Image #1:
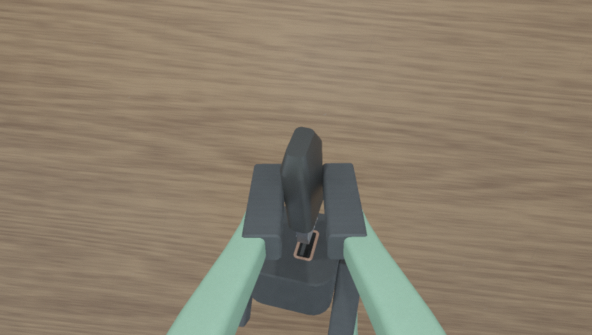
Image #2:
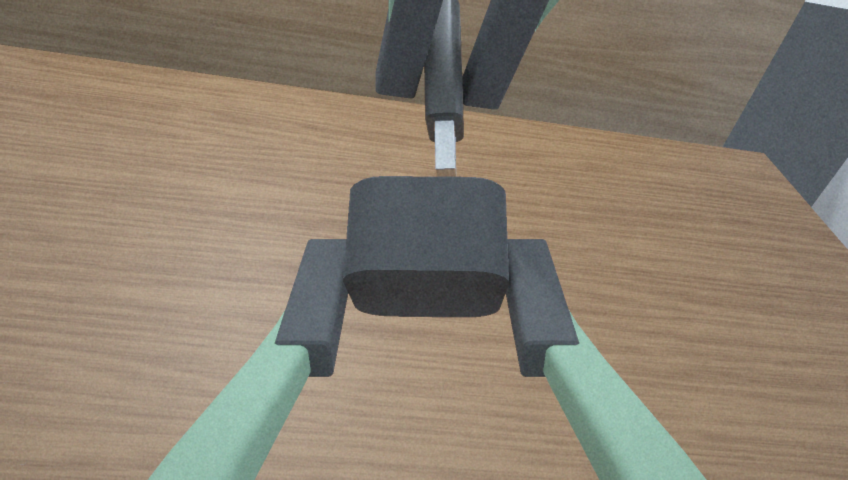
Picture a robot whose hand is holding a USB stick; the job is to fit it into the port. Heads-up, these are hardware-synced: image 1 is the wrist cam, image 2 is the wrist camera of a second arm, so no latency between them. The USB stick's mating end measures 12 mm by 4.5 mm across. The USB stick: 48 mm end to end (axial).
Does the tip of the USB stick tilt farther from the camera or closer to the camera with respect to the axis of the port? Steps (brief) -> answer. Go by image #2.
Tip at (446, 177)
30 mm back along its center line: (443, 62)
If it were straight, that would be at (447, 74)
The difference has a component of 13.8 px closer to the camera
At about 2.59 px/mm, that's 13.8 / 2.59 = 5.3 mm
Its tail end leans asin(5.3 / 30) = 10° that way, so its tip points farther from the camera
=> Farther
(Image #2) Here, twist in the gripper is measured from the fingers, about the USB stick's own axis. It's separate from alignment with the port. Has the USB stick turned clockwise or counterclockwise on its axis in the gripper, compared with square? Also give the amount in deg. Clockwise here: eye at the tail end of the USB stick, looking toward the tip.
Clockwise, 18°
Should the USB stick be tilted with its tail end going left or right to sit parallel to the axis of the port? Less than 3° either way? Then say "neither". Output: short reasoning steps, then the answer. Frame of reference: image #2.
Tip at (446, 177)
30 mm back along its center line: (443, 62)
If it were straight, that would be at (447, 74)
The difference has a component of 3.5 px left
At about 3.95 px/mm, that's 3.5 / 3.95 = 0.9 mm
Its tail end leans asin(0.9 / 30) = 2° that way, so its tip points right
=> neither
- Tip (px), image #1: (307, 229)
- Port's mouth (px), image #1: (306, 244)
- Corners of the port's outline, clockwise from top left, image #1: (303, 230), (316, 232), (309, 258), (295, 255)
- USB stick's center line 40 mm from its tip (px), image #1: (301, 159)
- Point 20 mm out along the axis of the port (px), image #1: (308, 208)
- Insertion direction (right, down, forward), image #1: [-0.01, 0.75, 0.67]
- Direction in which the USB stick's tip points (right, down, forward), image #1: [0.06, 0.63, 0.78]
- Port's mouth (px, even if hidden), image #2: (445, 210)
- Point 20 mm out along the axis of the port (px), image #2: (446, 137)
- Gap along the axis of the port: 8.8 mm
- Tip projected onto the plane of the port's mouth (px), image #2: (446, 210)
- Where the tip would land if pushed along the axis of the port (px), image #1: (307, 244)
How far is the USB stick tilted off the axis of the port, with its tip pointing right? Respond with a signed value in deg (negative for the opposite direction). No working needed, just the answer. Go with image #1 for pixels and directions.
4
